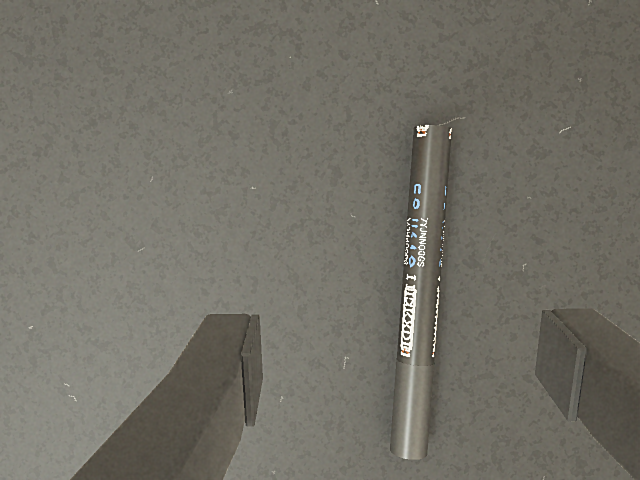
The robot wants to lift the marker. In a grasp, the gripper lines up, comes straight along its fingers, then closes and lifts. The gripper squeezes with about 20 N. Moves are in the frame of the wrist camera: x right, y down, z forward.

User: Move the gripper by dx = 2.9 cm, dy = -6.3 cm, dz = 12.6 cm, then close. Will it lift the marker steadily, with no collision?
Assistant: Yes

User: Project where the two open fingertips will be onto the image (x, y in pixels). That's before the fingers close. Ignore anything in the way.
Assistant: (360, 143) and (489, 141)

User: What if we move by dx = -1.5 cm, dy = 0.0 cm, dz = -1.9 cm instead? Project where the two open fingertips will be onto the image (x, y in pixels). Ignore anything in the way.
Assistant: (157, 368) and (489, 363)

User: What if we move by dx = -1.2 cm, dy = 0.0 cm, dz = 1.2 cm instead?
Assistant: (214, 335) and (462, 331)

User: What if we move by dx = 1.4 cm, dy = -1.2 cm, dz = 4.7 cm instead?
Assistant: (329, 271) and (523, 268)

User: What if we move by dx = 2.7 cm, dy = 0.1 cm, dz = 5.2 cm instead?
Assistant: (371, 315) and (559, 312)

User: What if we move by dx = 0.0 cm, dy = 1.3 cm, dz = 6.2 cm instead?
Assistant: (282, 349) and (458, 346)

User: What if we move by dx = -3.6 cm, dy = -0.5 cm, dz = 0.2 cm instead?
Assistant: (86, 321) and (356, 317)

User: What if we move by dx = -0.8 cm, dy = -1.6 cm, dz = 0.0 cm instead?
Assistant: (221, 266) and (497, 262)

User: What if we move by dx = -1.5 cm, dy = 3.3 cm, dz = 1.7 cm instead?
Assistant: (205, 475) and (444, 471)
